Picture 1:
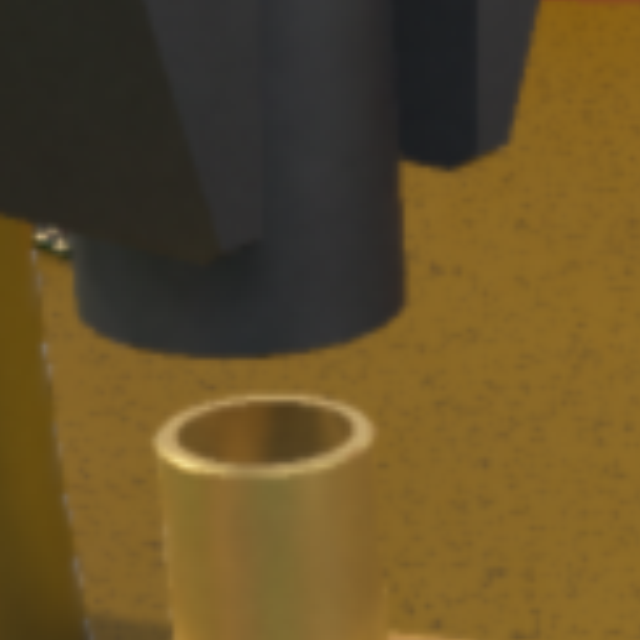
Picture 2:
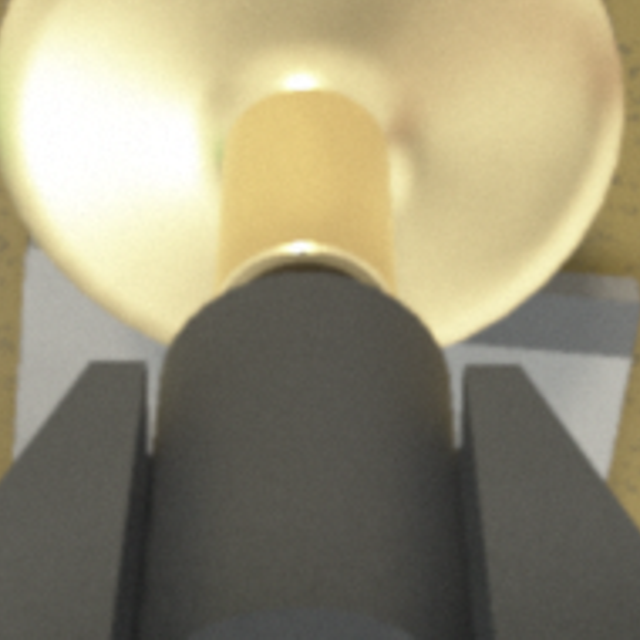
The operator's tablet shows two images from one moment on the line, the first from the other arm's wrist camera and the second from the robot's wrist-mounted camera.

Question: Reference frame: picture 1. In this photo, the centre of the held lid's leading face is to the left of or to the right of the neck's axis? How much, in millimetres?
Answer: 0.6 mm left

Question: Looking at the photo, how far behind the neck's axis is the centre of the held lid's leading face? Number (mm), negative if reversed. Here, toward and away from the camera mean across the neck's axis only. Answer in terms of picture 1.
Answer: 0.6

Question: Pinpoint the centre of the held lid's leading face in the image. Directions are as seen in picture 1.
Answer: (244, 305)

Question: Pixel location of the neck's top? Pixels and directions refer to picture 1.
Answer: (265, 431)

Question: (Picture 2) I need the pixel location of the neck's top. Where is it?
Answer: (304, 324)

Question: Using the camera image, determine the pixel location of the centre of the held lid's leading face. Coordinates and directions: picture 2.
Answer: (305, 390)

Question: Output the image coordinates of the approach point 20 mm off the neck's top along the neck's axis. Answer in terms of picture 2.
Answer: (302, 566)

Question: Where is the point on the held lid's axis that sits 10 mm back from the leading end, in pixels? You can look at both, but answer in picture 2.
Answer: (303, 513)

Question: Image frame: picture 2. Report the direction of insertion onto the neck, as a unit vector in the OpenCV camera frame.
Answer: [0.00, -0.41, 0.91]

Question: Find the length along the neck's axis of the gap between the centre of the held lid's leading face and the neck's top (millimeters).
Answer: 7.1

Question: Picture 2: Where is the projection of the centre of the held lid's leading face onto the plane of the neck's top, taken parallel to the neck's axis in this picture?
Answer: (305, 313)

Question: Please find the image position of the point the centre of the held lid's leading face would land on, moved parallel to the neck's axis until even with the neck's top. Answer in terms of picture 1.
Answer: (254, 428)

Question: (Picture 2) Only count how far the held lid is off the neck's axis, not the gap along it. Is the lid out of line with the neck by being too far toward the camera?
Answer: Yes

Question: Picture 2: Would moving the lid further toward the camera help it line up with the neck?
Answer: No
